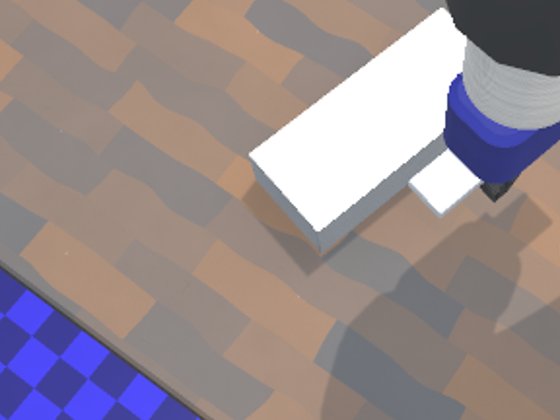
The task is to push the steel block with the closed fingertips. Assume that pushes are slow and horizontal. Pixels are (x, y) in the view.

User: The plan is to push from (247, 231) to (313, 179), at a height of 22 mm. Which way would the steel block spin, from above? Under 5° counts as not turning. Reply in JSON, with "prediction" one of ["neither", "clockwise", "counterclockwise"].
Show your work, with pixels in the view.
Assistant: In the view, it goes mostly right.
The center of mass is at (383, 127). Projected to the push's height, it's at (383, 122).
The push's line passes through the center of mass.
Pushing right, through the center of mass, slides it with almost no turn.
Answer: {"prediction": "neither"}
